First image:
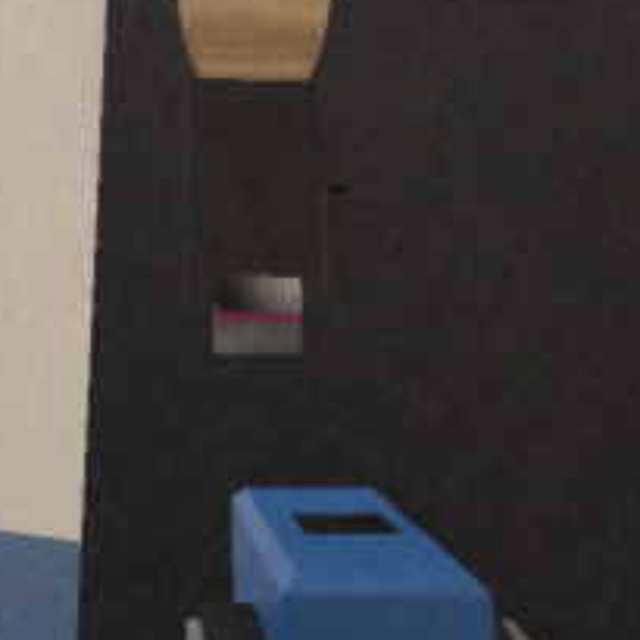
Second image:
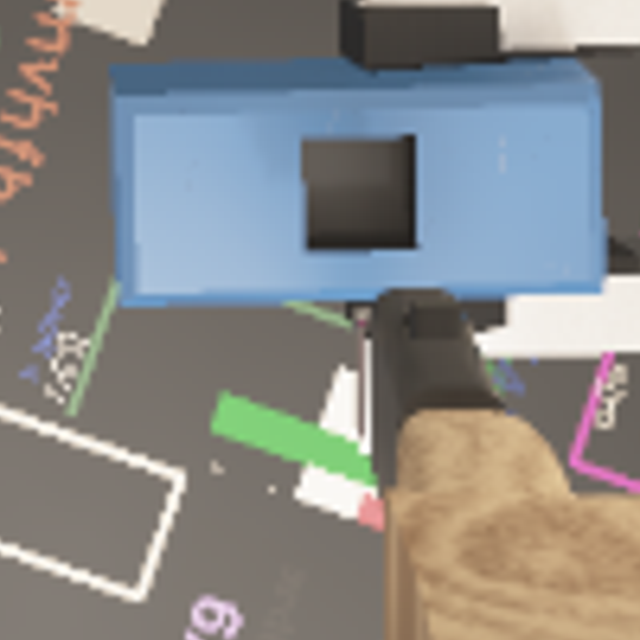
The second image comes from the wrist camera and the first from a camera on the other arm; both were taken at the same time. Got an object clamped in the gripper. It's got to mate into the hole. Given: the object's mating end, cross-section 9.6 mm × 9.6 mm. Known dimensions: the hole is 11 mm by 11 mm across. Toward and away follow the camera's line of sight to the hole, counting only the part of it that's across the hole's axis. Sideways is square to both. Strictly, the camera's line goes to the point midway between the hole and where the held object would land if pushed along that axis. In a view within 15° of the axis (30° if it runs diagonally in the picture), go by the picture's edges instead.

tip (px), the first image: (255, 354)
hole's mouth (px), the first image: (343, 523)
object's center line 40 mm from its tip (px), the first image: (253, 27)
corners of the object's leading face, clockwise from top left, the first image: (215, 352), (290, 353), (299, 356), (219, 354)
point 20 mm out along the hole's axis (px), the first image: (336, 346)
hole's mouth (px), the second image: (359, 194)
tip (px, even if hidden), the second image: (409, 365)
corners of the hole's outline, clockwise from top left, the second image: (301, 138), (414, 135), (417, 249), (304, 253)
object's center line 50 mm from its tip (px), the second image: (487, 596)
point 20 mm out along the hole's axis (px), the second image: (389, 255)
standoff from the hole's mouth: 19 mm
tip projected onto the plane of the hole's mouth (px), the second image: (378, 297)
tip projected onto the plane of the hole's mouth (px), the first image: (260, 526)
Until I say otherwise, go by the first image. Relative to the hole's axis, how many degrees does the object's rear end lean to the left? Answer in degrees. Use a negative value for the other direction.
-1
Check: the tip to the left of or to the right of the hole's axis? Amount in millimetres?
left, 10 mm
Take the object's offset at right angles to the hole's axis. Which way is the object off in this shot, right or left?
It's off to the left.
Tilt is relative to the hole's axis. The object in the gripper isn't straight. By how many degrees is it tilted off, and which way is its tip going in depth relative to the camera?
3°, tip toward the camera
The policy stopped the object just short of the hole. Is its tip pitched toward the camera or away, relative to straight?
Its tip is pitched toward the camera.
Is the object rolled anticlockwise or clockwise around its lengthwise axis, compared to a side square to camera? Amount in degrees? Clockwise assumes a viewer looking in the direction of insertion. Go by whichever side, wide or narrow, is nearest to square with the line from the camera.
anticlockwise, 5°
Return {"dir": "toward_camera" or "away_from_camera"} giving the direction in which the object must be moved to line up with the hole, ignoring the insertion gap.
{"dir": "away_from_camera"}
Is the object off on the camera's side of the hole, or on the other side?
the camera's side
